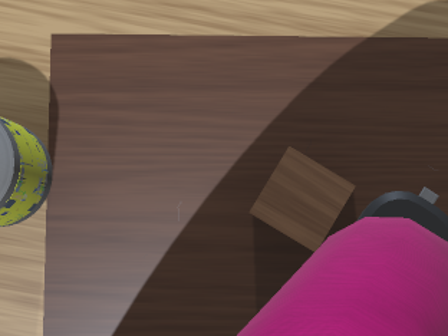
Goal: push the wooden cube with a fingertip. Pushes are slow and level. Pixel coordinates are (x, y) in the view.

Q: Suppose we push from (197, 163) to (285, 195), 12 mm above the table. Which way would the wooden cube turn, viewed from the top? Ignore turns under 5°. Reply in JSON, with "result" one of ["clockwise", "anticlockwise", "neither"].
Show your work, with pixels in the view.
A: In the view, it goes mostly right.
The center of mass is at (302, 200).
The push's line passes through the center of mass.
Pushing right, through the center of mass, slides it with almost no turn.
Answer: {"result": "neither"}
